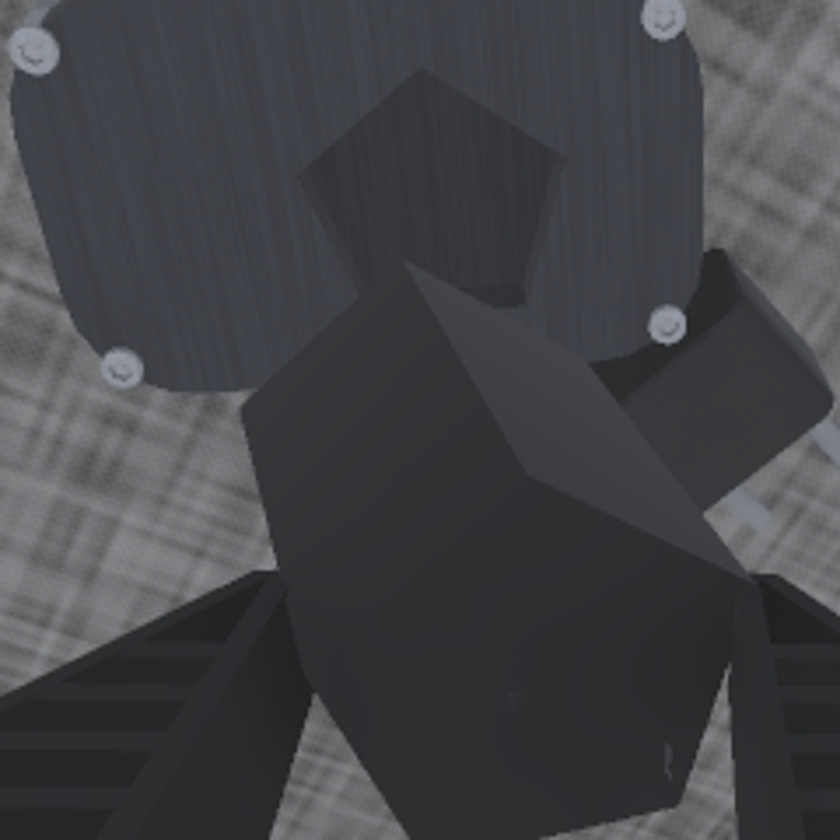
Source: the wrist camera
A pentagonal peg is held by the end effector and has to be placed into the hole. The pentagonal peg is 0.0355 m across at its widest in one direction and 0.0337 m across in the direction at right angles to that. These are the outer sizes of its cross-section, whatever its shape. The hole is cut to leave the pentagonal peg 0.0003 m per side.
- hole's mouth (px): [437, 209]
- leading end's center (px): [422, 433]
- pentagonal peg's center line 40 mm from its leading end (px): [515, 628]
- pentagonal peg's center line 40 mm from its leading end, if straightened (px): [434, 677]
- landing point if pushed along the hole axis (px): [411, 200]

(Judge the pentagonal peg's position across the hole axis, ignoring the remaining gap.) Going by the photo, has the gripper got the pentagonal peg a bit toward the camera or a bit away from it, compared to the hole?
A bit toward the camera, 1.3 mm.

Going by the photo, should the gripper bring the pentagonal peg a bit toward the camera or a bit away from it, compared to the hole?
A bit away from the camera, 1.3 mm.

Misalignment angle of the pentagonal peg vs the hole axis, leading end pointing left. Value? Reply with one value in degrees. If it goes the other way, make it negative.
+10.0

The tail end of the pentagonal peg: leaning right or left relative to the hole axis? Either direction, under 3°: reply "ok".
right

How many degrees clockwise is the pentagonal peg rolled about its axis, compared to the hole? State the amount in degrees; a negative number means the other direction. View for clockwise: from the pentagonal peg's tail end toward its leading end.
+1.0

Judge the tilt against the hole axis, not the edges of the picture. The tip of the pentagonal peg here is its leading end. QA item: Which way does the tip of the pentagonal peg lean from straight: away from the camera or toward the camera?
The tip leans 5.9° away from the camera.
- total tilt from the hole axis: 11.5°
